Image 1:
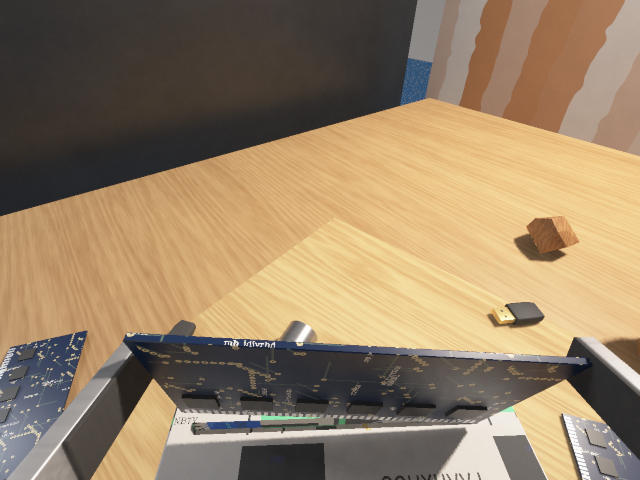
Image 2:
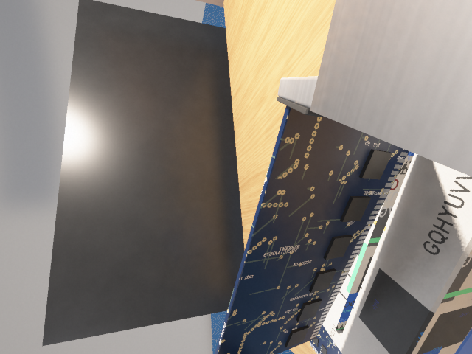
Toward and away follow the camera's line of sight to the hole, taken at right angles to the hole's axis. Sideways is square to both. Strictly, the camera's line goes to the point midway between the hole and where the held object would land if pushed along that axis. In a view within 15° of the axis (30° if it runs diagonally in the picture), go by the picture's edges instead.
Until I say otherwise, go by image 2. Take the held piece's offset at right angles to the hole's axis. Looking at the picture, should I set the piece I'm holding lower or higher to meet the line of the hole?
higher
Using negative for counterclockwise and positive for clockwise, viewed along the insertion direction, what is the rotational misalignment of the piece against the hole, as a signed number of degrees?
+2°
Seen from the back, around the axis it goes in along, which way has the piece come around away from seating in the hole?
Clockwise
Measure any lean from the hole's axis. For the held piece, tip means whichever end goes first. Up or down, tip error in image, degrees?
Up 2°
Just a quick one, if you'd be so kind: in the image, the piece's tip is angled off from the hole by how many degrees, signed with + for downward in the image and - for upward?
-2°
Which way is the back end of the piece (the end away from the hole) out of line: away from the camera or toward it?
Toward it
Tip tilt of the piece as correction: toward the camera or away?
As correction, the tip should be tilted 10° toward the camera.
